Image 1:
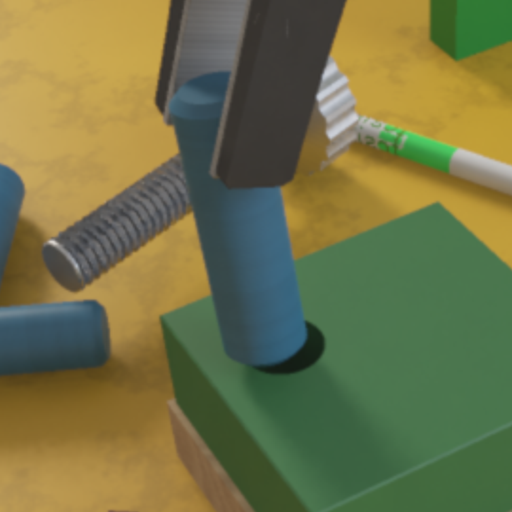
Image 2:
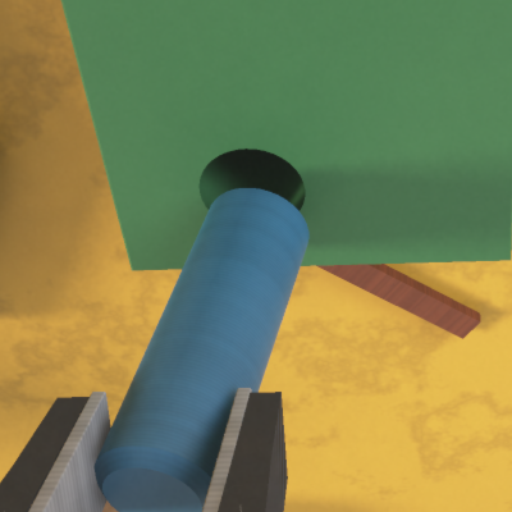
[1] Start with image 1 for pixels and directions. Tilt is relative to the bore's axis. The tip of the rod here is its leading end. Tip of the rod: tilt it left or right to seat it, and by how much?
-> Left by 4°
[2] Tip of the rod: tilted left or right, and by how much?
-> Right by 4°
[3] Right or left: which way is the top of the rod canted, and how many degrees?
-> Left, 4 degrees
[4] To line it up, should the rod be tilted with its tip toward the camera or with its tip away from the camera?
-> Tilt it 9° with its tip away from the camera.
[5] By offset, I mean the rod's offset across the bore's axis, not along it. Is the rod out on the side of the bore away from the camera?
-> No
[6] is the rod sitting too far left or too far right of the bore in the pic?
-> too far left
